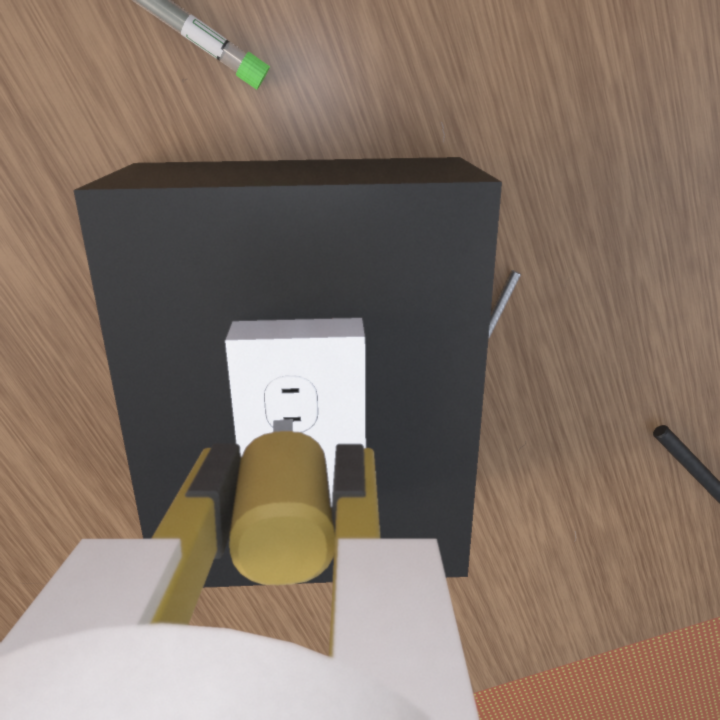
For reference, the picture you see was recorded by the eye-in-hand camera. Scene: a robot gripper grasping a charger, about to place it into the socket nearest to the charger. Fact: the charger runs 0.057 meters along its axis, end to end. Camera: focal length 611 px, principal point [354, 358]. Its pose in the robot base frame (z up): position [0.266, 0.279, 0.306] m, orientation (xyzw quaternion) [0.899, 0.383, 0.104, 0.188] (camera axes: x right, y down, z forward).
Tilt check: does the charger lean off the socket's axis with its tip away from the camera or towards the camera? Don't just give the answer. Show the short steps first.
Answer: If it were straight, the charger would be seen about 32° from end-on
It's seen about 28° from end-on
Its rear end leans 32 - 28 = 4° towards the camera, so its tip points away from the camera
Answer: Away
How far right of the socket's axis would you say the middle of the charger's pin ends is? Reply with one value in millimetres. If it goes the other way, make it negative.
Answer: -1.3
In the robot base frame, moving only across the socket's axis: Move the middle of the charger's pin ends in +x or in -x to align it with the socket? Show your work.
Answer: Move right ≈ 1.3 mm, along [0.78, 0.63, 0.00]
Move away from the camera ≈ 8.1 mm, along [0.63, -0.78, 0.00]
x: 1.3 × 0.78 + 8.1 × 0.63 = 6.1 mm
Answer: +x
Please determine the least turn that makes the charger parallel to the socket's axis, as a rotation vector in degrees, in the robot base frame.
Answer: [5, 1, 0]
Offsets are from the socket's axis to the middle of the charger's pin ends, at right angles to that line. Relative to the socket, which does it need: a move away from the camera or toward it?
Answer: away
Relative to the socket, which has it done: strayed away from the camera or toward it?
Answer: toward
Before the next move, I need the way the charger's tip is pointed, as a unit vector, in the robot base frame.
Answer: [0.01, -0.09, -1.00]
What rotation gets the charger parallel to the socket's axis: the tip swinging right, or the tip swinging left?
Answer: Right
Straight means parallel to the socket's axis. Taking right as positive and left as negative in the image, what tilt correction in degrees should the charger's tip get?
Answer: 3°
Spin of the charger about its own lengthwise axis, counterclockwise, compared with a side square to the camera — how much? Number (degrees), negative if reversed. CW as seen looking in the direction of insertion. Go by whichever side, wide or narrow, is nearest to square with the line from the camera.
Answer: 3
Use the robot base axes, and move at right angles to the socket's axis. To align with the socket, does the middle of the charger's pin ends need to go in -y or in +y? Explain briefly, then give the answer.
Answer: Move right ≈ 1.3 mm, along [0.78, 0.63, 0.00]
Move away from the camera ≈ 8.1 mm, along [0.63, -0.78, 0.00]
y: 1.3 × 0.63 + 8.1 × -0.78 = -5.5 mm
Answer: -y
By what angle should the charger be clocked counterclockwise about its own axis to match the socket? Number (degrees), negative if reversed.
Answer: 1
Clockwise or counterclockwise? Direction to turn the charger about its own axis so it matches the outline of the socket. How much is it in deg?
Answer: Counterclockwise, 1°
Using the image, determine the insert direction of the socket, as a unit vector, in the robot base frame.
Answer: [0.00, 0.00, -1.00]
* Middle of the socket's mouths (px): [291, 405]
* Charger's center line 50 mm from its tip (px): [283, 532]
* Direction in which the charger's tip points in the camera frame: [-0.10, -0.35, 0.93]
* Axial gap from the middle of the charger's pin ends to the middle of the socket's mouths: 37.2 mm
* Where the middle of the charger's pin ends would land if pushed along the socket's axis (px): [290, 386]
